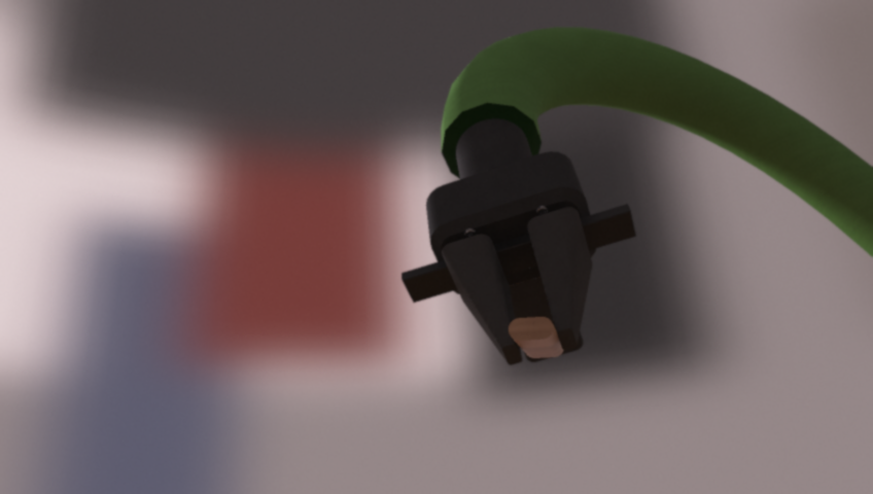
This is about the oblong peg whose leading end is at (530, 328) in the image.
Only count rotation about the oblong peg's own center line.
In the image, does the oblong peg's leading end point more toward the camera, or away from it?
toward
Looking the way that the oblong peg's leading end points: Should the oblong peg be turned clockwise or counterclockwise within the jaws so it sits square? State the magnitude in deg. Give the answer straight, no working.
clockwise, 13°
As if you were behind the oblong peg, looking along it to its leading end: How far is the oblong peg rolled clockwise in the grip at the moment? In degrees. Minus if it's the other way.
-13
